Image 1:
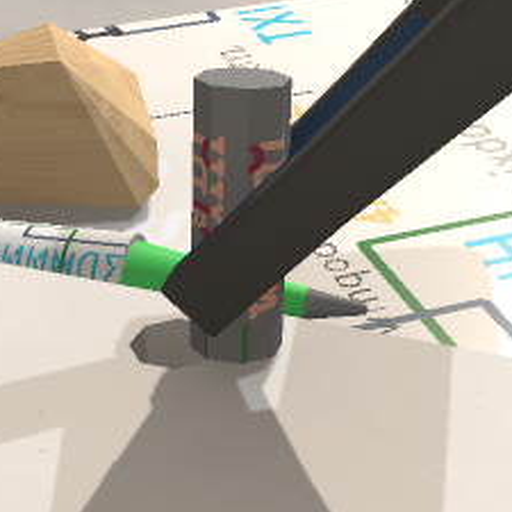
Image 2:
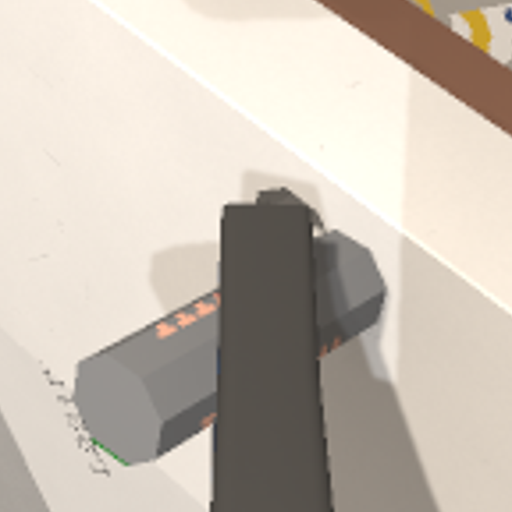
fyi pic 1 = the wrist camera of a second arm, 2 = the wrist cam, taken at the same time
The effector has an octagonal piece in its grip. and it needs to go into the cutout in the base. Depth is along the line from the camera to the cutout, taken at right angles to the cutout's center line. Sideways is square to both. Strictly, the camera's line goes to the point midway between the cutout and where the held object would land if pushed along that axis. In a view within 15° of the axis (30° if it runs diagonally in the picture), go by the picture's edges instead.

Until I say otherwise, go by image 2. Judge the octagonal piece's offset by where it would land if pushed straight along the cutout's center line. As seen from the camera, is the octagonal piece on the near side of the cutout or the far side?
near
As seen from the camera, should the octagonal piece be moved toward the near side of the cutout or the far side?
far
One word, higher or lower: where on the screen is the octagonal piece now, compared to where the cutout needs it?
lower
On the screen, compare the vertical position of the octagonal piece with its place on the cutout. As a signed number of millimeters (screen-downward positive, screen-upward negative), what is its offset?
+7.3 mm
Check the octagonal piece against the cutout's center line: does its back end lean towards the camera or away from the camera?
towards
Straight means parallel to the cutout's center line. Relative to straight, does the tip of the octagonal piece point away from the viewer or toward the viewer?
away
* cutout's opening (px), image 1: (176, 343)
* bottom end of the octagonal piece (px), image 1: (236, 345)
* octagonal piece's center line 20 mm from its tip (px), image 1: (240, 197)
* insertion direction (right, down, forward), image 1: [0.02, 0.88, 0.48]
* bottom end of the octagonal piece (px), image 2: (342, 280)
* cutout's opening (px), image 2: (292, 235)
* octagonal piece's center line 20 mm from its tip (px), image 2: (221, 350)
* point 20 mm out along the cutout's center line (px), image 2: (166, 323)
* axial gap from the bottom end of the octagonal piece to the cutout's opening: 1.2 mm
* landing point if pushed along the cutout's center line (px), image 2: (349, 275)
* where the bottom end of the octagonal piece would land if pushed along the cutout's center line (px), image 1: (236, 352)
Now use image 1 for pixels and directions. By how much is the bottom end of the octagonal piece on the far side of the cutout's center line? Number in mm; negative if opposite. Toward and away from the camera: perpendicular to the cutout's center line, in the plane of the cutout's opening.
-3.2
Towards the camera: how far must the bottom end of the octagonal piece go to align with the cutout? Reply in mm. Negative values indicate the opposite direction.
-3.2
